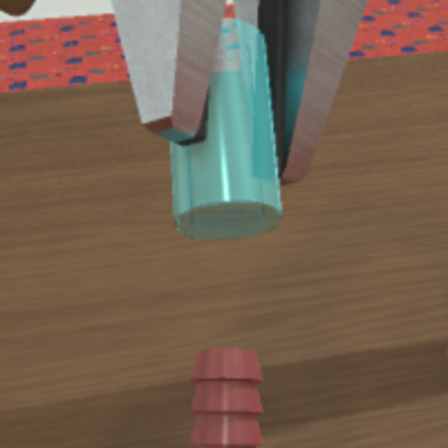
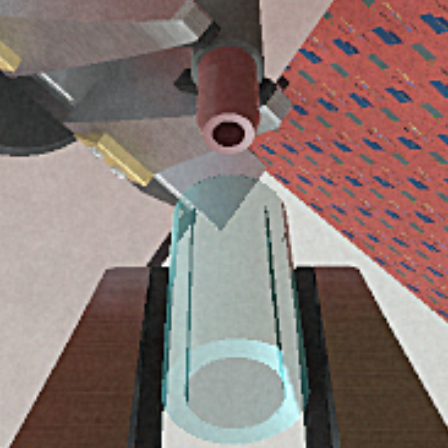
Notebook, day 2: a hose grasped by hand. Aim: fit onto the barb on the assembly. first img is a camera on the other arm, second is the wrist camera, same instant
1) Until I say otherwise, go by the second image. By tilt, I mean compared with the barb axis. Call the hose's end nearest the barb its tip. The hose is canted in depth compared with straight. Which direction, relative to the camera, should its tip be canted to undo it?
Toward the camera
